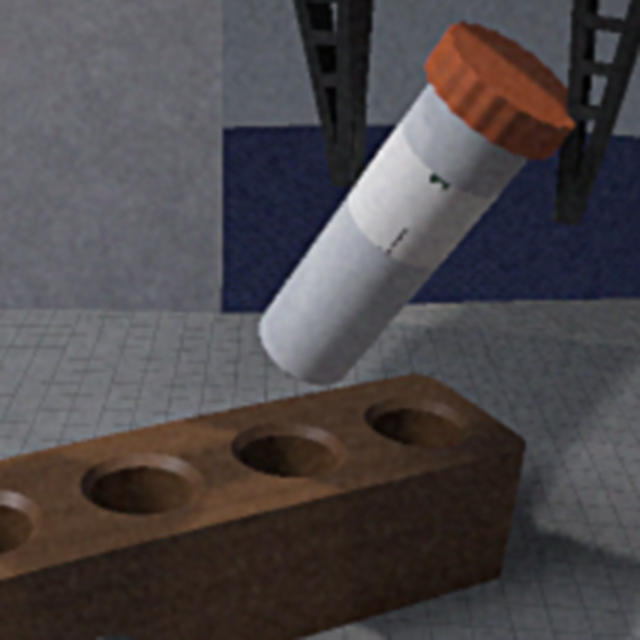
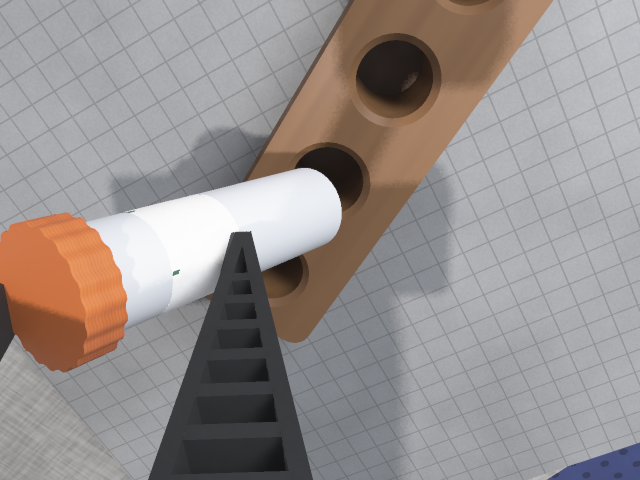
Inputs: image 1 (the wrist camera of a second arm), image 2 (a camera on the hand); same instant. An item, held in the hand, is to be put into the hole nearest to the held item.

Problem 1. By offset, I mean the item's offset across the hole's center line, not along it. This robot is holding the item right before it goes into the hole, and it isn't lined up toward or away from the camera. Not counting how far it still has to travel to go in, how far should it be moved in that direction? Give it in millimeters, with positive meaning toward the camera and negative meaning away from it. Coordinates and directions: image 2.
-2.4 mm
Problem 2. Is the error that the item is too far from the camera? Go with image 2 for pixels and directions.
No
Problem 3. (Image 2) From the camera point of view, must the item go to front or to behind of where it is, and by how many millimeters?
To behind, 2.4 mm
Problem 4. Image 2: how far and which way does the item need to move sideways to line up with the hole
3.6 mm right
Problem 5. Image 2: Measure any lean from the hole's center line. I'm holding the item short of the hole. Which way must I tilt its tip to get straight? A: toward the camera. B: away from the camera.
A
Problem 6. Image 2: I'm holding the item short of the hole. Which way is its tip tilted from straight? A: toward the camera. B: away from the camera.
B
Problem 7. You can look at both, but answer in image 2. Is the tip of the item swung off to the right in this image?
Yes.
